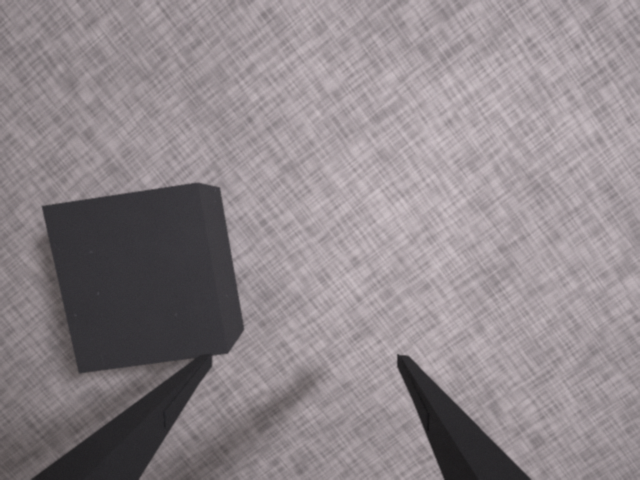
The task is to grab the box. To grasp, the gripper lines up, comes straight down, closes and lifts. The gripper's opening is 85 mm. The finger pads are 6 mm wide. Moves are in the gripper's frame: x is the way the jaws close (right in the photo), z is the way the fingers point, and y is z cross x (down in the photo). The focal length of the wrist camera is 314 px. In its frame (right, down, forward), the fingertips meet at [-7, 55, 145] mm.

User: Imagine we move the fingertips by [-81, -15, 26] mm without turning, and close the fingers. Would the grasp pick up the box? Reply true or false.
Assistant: true

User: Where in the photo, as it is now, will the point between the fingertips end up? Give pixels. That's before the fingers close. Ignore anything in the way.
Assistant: [157, 310]
